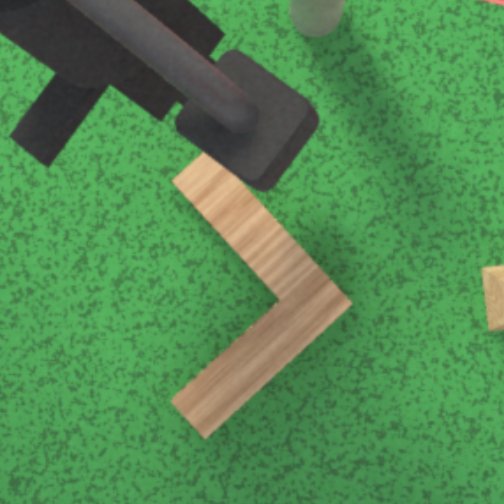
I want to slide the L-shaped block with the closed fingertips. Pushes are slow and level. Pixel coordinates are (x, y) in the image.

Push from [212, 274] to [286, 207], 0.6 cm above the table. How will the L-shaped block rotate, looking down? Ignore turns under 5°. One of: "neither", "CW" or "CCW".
CW
